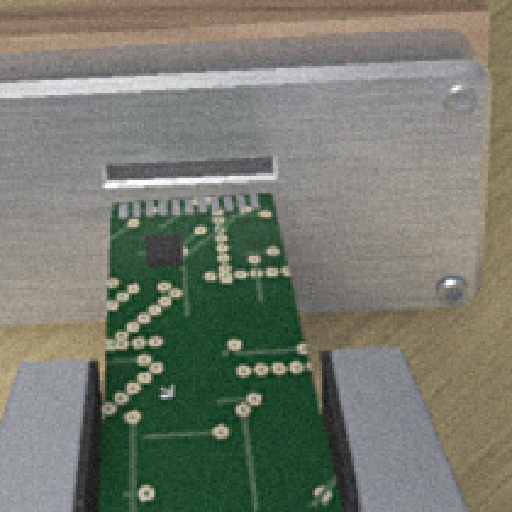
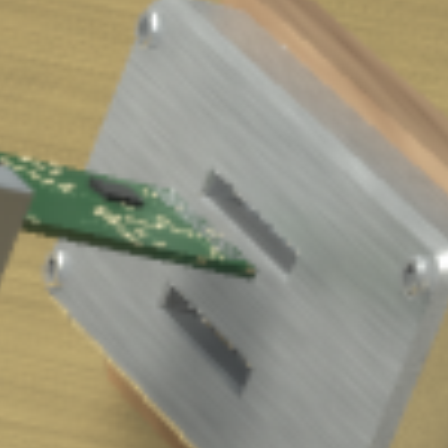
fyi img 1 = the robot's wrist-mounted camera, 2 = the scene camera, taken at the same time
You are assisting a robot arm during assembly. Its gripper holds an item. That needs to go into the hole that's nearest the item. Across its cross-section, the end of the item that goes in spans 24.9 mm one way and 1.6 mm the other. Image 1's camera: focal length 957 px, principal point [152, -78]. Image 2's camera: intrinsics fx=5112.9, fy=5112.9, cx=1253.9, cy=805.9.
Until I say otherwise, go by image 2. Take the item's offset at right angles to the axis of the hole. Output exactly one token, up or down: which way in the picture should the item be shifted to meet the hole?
up
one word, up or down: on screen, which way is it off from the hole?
down
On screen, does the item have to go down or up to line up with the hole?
Up
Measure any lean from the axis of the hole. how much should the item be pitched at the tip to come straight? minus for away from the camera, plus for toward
+2°
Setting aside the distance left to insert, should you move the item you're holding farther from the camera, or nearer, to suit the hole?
Nearer
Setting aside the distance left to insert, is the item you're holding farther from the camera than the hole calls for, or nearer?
Farther
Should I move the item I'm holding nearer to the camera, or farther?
I should move it nearer.
